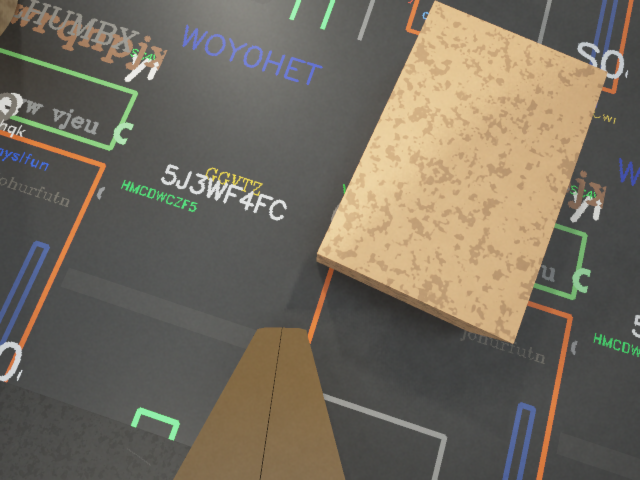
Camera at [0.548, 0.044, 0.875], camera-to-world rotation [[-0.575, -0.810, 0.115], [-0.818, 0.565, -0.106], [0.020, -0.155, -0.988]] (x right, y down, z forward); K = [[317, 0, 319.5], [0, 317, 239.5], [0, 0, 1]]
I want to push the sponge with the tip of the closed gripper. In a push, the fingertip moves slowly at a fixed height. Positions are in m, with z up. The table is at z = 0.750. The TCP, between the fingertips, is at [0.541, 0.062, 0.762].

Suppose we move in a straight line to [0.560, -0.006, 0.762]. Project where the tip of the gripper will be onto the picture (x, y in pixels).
[406, 184]

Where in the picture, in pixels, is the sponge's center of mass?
[452, 172]

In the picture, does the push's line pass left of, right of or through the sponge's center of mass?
Left of it

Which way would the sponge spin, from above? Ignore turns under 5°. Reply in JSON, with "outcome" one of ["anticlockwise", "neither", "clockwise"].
{"outcome": "clockwise"}

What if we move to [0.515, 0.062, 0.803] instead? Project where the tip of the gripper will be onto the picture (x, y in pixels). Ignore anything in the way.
[335, 472]

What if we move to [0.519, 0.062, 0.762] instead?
[321, 393]

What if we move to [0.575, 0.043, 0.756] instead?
[275, 228]

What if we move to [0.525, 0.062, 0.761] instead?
[310, 376]
